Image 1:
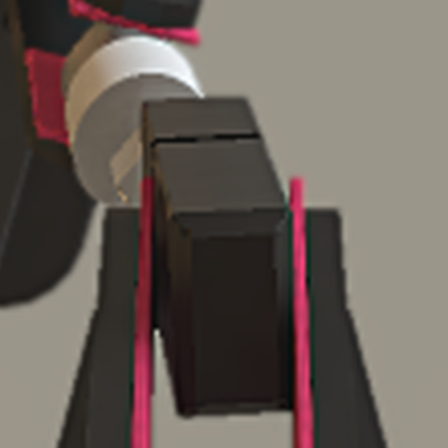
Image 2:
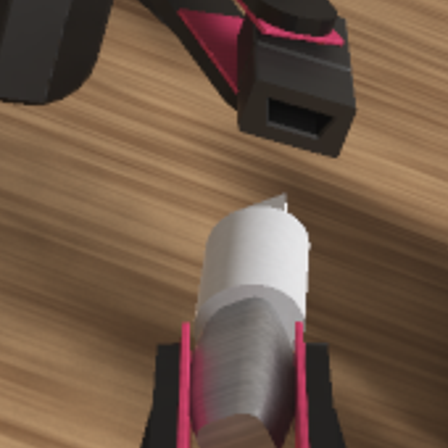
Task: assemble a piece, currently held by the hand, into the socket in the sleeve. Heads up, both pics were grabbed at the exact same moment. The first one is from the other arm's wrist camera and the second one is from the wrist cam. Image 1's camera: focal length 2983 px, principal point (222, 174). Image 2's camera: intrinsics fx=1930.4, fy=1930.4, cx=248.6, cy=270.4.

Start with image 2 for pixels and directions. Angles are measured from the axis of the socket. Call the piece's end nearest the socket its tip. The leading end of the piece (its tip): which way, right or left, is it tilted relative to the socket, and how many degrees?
Right, 4°
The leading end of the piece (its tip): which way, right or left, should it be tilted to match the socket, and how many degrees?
Left, 4°
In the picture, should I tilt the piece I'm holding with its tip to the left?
Yes
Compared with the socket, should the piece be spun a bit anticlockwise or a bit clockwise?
clockwise
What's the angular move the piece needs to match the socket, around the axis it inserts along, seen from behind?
42 degrees clockwise
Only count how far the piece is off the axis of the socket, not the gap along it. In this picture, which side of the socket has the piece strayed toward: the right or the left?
It has strayed toward the left.
